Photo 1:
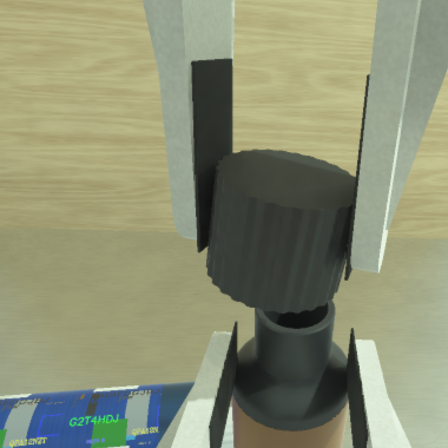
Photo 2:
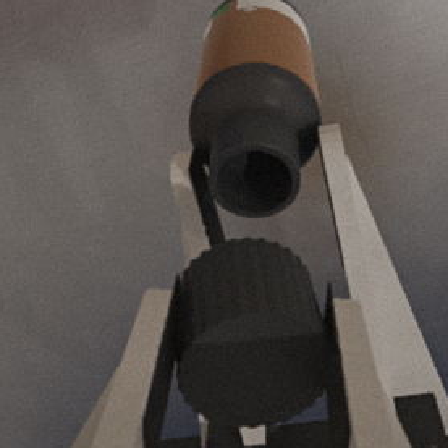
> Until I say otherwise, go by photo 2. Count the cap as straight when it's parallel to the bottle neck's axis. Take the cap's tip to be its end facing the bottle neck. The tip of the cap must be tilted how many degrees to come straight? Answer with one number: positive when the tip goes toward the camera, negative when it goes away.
+5°
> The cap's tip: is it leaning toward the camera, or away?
away
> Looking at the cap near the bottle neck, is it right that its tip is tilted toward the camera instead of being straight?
No
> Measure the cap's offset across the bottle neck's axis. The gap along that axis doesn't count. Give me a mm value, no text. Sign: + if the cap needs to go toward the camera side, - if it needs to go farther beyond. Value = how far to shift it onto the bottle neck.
12.9
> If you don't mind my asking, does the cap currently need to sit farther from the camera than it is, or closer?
closer
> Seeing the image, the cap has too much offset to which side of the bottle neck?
The left
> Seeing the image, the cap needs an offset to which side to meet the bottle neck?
The right
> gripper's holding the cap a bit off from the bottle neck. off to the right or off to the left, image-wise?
to the left
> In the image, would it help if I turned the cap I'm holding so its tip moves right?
Yes
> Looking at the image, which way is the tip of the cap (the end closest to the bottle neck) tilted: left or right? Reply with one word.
left
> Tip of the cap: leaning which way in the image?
Left
